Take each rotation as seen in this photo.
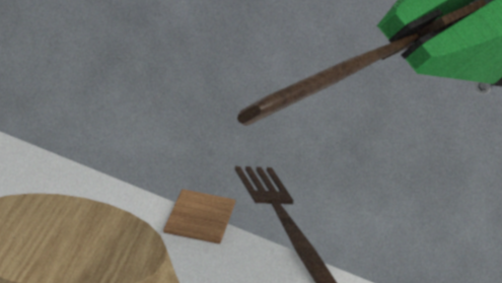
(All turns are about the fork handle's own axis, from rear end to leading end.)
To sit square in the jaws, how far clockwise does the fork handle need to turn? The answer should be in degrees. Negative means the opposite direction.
-10.1

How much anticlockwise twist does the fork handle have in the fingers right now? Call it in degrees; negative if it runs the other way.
-10.1

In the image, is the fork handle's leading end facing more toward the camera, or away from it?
Toward
